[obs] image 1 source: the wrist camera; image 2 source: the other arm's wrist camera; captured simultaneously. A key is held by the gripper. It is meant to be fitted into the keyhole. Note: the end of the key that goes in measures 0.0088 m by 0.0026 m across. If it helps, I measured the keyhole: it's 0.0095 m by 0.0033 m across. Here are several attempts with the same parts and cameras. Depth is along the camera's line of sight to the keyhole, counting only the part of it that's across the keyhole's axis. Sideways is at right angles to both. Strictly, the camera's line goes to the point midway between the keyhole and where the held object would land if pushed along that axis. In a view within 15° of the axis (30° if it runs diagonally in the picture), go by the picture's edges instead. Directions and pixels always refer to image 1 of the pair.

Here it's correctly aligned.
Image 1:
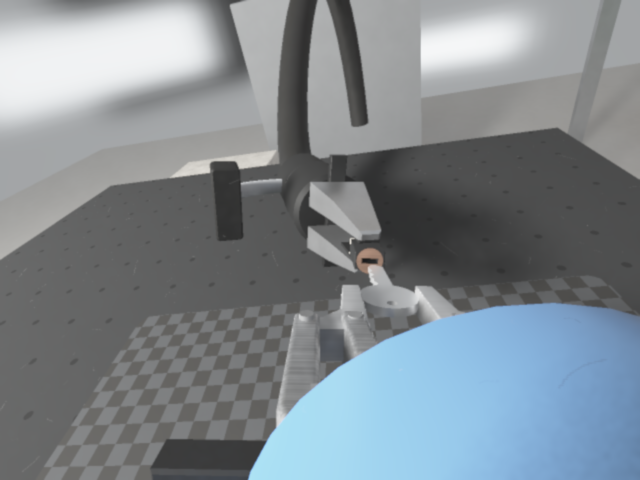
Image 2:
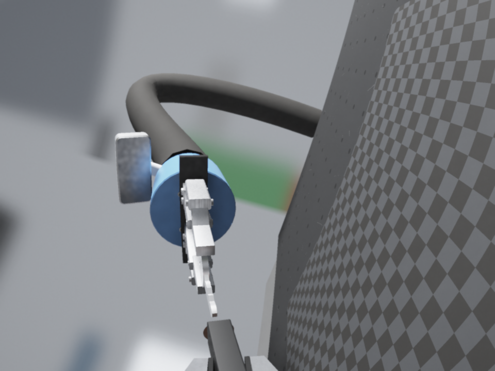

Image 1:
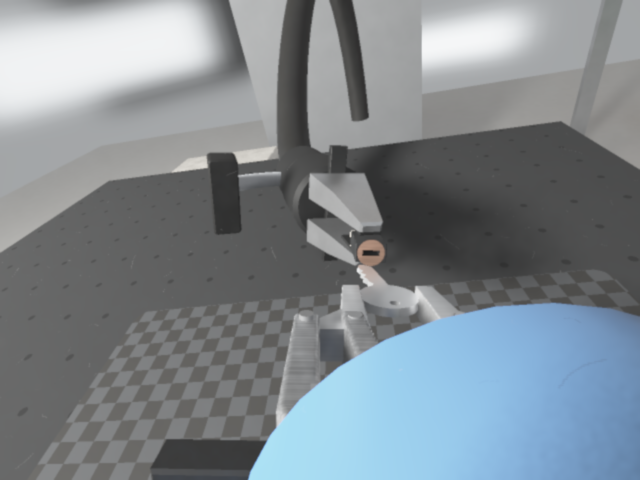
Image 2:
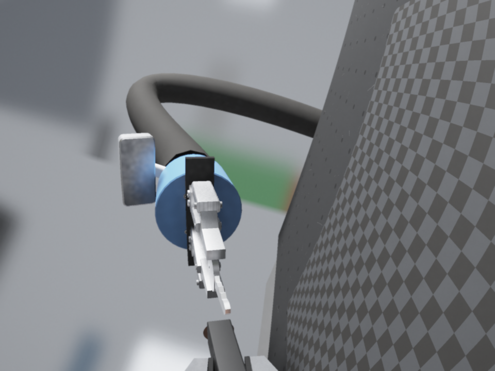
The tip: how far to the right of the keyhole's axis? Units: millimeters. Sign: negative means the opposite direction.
-7.8
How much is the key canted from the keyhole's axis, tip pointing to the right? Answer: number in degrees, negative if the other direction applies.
-8
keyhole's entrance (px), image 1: [371, 253]
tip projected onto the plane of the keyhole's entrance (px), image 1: [359, 263]
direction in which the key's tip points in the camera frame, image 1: [-0.14, -0.24, 0.96]
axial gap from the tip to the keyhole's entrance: 7.4 mm

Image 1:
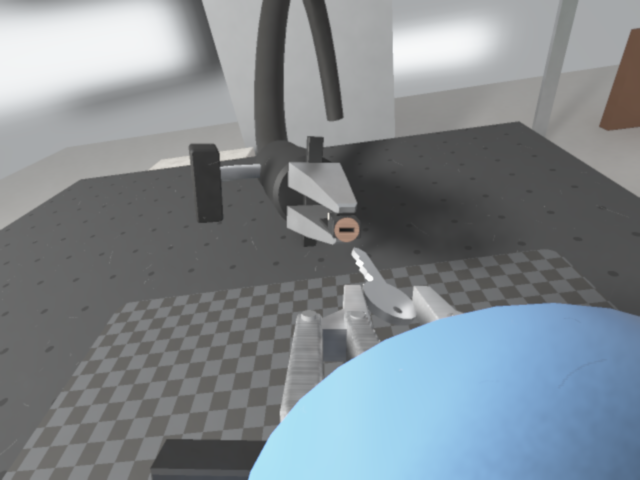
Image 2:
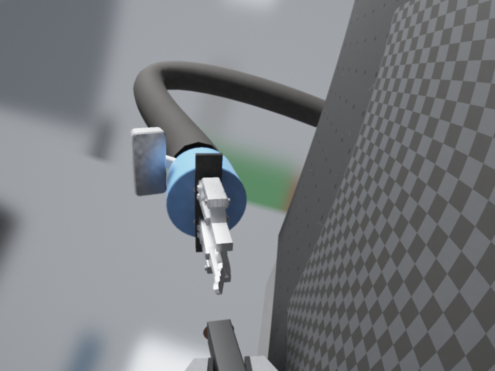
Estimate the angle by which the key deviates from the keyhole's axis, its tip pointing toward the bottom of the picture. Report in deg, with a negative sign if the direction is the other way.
-16
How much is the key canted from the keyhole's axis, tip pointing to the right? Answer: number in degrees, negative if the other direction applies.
-10
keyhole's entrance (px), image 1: [346, 229]
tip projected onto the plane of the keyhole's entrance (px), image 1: [346, 236]
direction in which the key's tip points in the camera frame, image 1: [-0.23, -0.48, 0.84]
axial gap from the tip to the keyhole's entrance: 30.0 mm

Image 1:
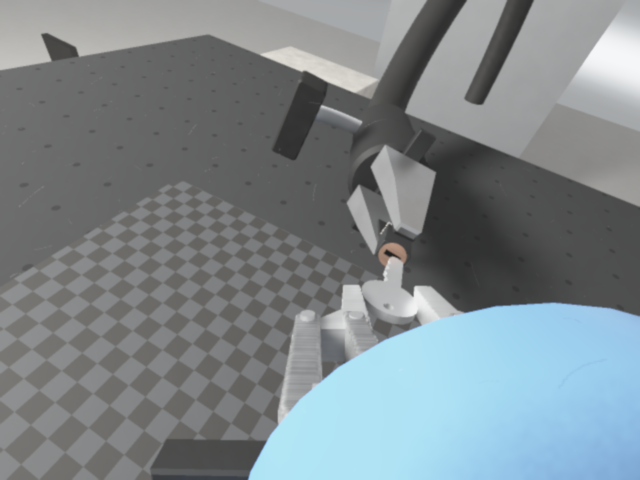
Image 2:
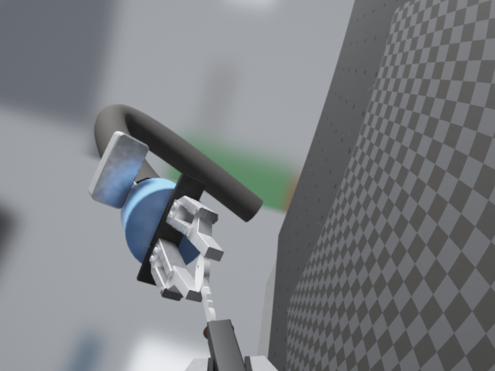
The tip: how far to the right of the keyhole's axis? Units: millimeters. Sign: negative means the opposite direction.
+1.2
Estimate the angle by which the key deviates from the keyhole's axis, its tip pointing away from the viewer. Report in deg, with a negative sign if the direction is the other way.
0
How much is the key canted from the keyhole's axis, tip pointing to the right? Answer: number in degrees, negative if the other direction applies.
0
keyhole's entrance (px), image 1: [392, 255]
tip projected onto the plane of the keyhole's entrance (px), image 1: [395, 254]
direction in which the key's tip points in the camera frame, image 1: [0.27, -0.35, 0.90]
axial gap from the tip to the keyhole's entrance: 7.2 mm
